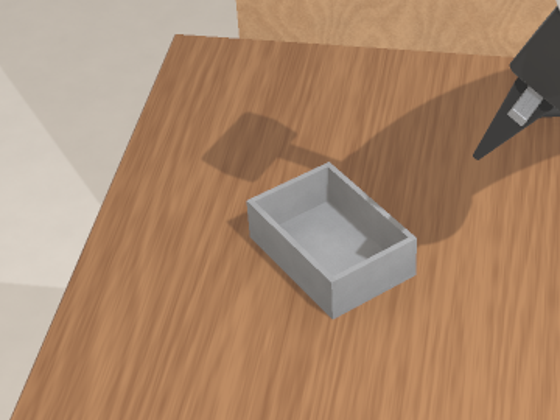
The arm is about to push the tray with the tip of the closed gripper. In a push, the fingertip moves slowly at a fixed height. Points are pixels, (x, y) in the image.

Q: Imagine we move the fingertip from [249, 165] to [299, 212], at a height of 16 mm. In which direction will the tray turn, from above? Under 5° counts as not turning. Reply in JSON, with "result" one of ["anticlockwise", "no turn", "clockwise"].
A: {"result": "no turn"}
